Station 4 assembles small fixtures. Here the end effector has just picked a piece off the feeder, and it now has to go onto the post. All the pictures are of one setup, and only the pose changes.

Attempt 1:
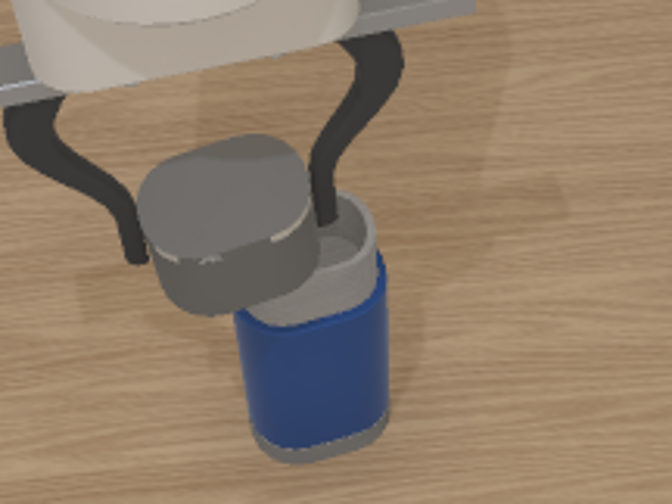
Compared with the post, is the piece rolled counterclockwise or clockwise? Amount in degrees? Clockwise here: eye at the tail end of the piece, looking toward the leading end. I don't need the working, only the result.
Counterclockwise, 1°
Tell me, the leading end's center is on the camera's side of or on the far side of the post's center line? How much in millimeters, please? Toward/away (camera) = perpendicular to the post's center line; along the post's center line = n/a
Camera's side, 13 mm
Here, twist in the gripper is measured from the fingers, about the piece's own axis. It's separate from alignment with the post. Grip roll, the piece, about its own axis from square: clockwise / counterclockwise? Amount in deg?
Counterclockwise, 6°
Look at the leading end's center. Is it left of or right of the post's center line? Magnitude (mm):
Left, 19 mm
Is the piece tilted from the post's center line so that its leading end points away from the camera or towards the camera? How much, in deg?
Away, 4°
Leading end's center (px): [238, 256]
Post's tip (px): [303, 235]
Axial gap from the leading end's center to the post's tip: 11 mm

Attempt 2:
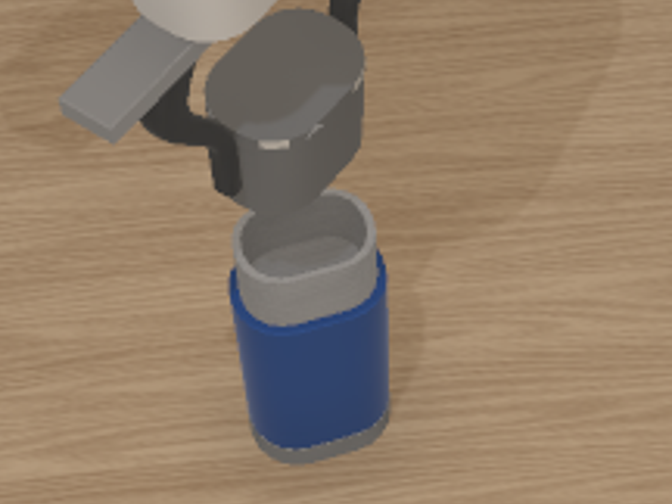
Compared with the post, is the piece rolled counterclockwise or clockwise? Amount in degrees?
Counterclockwise, 37°
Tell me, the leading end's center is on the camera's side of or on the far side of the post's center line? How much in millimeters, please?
Far side, 9 mm
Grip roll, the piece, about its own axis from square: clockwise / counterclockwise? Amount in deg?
0°
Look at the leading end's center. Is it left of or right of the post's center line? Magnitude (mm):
Left, 2 mm
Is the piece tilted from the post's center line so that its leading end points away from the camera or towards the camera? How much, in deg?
0°
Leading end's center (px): [287, 149]
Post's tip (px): [303, 235]
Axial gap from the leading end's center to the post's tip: 27 mm

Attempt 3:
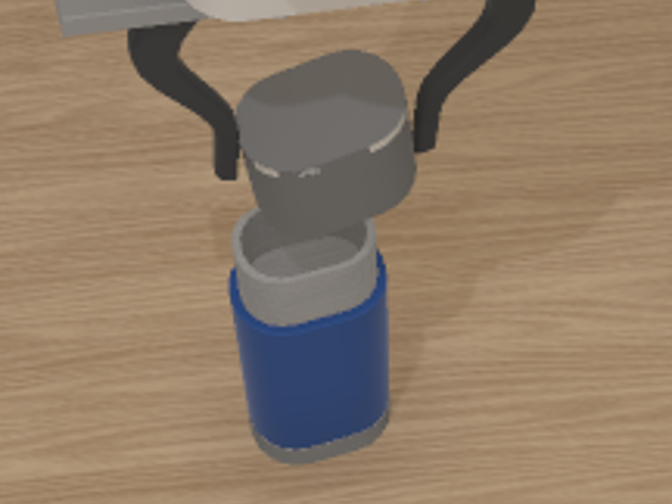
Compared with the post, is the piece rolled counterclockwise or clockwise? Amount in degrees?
Counterclockwise, 3°
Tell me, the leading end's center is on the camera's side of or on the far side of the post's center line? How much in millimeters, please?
Far side, 4 mm
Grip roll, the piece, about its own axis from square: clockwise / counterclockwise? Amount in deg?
Counterclockwise, 7°
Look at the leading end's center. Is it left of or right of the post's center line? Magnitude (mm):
Right, 10 mm
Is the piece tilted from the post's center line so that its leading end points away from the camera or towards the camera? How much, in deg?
Away, 2°
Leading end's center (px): [335, 179]
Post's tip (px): [303, 235]
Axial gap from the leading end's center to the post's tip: 18 mm

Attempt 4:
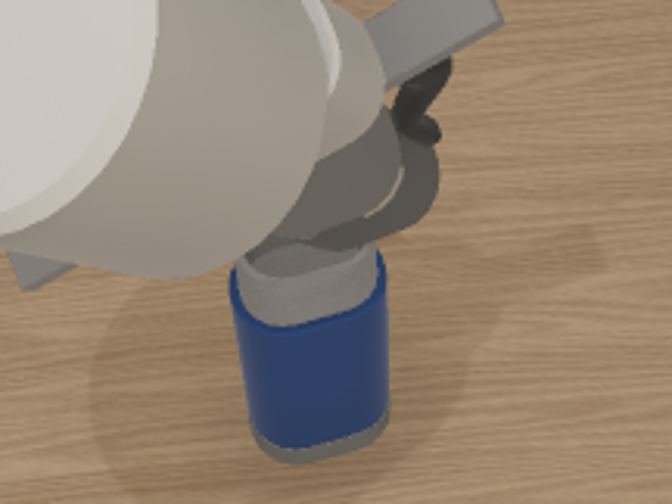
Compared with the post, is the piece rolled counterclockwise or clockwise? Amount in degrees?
Clockwise, 7°
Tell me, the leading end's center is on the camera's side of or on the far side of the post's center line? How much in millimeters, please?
Far side, 2 mm
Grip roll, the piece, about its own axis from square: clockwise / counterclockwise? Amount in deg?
Clockwise, 7°
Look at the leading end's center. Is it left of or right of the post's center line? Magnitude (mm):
Right, 17 mm
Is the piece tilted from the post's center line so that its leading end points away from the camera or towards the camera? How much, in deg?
Away, 27°
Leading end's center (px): [362, 183]
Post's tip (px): [303, 235]
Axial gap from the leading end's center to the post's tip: 19 mm

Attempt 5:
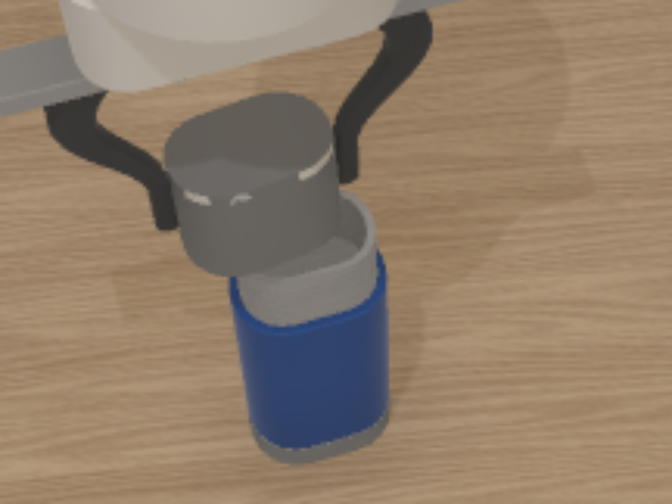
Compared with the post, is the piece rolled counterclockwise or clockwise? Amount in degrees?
Counterclockwise, 7°
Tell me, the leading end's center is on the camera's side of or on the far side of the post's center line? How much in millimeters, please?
Camera's side, 2 mm
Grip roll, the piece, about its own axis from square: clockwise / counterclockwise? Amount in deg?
Counterclockwise, 7°
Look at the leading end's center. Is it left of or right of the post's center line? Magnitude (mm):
Left, 11 mm
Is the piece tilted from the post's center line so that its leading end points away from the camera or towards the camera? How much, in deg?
Towards, 8°
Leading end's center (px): [261, 224]
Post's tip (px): [303, 235]
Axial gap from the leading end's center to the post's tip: 9 mm

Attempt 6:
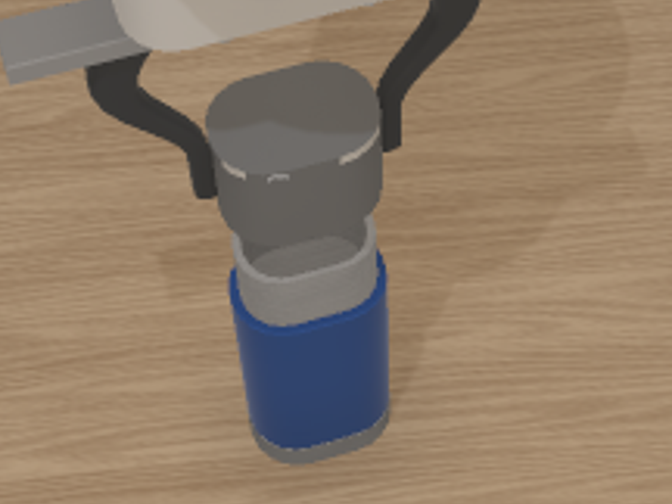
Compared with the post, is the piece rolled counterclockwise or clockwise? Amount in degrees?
0°
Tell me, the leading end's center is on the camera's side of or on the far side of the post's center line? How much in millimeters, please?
0 mm
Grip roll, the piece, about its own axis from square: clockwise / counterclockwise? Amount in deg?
0°
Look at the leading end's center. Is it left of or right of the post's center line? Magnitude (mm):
0 mm
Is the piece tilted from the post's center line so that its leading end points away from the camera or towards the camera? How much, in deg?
0°
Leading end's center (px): [299, 190]
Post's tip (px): [303, 235]
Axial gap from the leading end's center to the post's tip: 21 mm

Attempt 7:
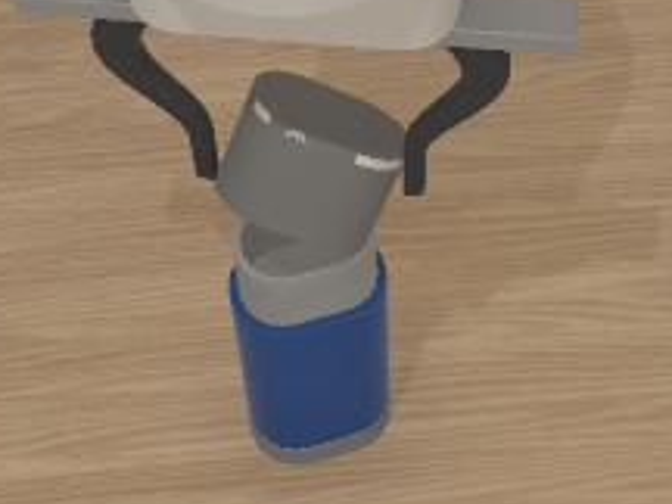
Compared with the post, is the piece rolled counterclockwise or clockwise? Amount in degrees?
Clockwise, 23°
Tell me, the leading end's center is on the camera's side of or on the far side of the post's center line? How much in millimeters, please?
Camera's side, 1 mm
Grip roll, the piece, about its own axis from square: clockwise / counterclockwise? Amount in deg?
Counterclockwise, 6°
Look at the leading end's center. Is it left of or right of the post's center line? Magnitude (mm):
Left, 3 mm
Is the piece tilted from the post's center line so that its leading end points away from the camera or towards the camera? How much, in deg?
Towards, 22°
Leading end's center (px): [291, 209]
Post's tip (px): [303, 235]
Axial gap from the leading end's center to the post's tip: 13 mm

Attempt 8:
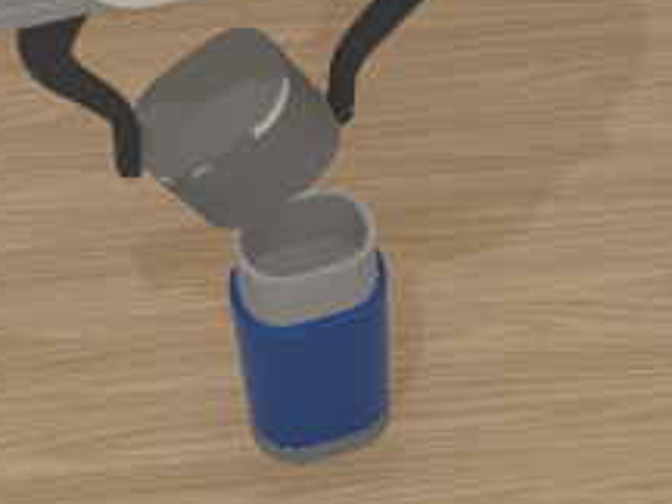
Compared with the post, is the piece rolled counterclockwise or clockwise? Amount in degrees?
Counterclockwise, 5°
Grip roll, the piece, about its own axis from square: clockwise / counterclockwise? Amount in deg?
Clockwise, 1°
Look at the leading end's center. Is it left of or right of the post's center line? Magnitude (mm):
Left, 8 mm
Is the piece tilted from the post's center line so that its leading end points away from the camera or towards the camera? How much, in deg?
Away, 6°
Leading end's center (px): [265, 158]
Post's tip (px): [303, 235]
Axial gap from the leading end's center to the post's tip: 35 mm
